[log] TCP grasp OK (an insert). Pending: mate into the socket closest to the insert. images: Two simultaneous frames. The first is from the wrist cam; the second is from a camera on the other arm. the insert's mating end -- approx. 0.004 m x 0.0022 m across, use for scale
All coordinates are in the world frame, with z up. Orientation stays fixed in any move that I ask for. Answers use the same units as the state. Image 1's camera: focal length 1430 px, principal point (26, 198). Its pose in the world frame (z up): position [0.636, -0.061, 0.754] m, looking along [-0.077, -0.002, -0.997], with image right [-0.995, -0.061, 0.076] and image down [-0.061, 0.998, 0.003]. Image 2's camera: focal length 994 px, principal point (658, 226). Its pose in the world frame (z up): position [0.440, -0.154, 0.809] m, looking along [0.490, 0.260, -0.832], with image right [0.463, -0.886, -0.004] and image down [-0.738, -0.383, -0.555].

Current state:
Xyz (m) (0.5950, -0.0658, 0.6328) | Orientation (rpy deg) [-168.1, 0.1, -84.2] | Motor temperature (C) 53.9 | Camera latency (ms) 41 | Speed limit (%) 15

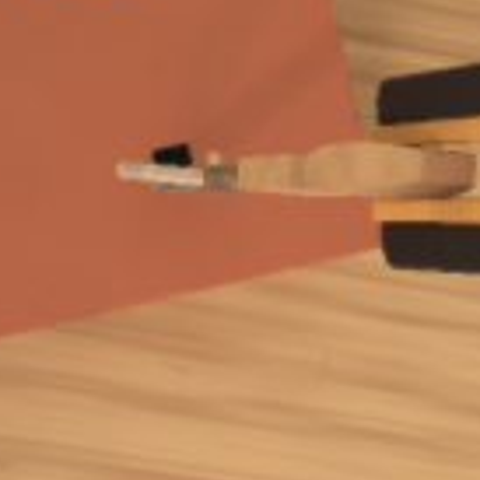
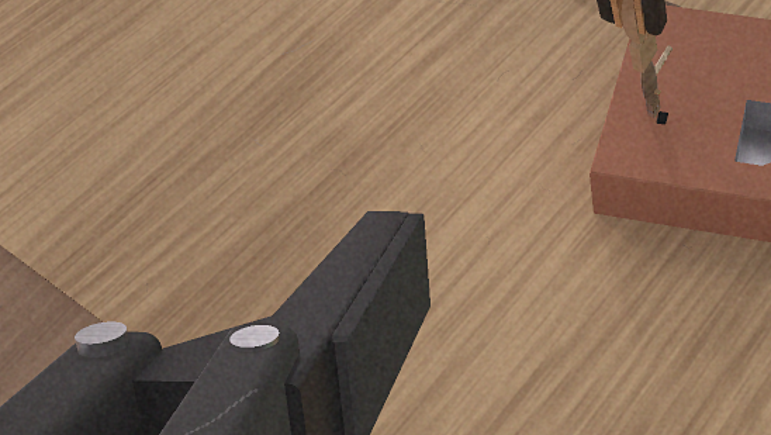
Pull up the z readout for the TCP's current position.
0.6328
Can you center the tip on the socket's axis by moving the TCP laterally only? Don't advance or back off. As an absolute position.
(0.5945, -0.0688, 0.6328)
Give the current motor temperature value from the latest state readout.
53.9 C
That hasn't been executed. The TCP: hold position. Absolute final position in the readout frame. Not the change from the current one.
(0.5950, -0.0658, 0.6328)
